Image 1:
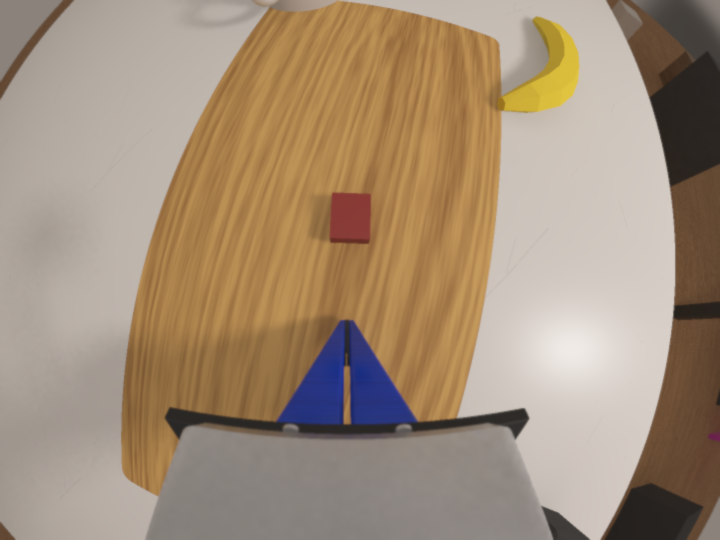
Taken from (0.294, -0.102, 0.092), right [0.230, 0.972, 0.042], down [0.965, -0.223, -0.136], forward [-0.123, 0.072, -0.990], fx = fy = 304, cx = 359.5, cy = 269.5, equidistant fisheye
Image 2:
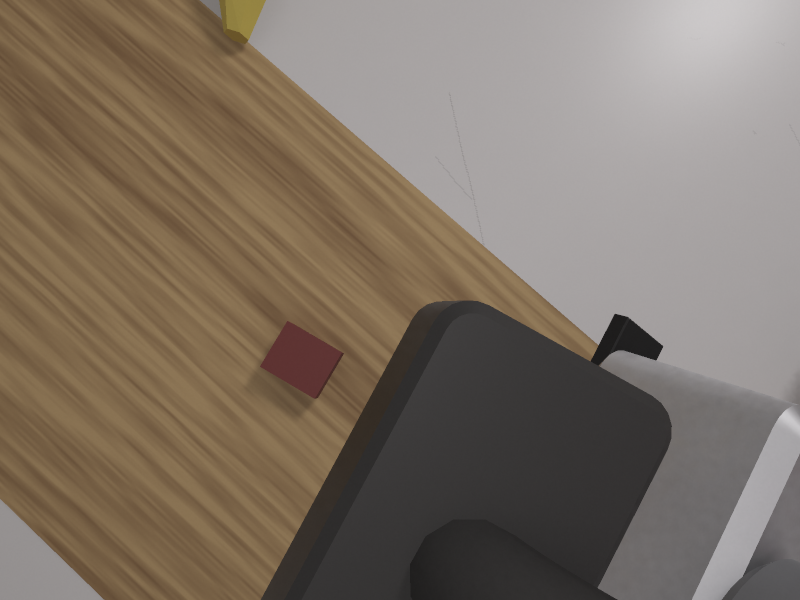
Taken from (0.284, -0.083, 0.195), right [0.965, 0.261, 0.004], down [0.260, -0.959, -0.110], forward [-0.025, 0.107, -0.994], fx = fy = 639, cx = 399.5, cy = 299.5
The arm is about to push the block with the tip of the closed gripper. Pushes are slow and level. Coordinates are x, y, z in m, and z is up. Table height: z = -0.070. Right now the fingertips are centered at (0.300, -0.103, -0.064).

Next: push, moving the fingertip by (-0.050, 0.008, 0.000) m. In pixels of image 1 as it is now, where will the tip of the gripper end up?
(341, 227)

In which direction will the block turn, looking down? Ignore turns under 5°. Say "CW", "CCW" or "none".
CW

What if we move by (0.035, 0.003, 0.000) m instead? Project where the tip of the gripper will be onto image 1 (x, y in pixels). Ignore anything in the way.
(367, 387)

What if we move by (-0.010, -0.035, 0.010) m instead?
(272, 320)

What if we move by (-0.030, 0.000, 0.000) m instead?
(334, 268)

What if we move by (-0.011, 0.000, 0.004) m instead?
(341, 302)

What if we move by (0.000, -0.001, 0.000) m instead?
(344, 324)

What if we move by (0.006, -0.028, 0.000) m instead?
(297, 346)
